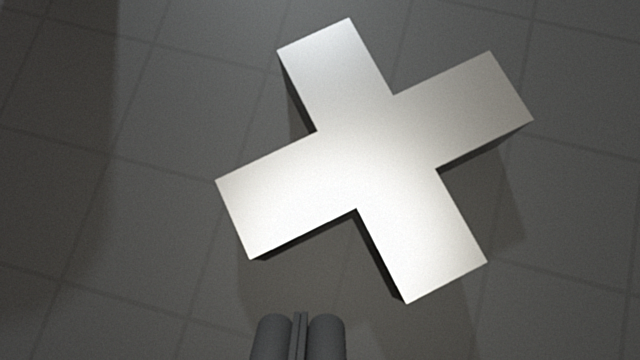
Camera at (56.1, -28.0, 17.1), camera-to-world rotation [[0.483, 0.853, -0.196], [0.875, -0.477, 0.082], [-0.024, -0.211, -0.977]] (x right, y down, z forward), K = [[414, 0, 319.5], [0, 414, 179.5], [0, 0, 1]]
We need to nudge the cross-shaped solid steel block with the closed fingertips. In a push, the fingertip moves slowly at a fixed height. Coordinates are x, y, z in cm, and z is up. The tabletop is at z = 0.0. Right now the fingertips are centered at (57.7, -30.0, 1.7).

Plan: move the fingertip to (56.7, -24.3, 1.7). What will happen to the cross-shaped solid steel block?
It slides, and turns counterclockwise by about 30° (seen from above).
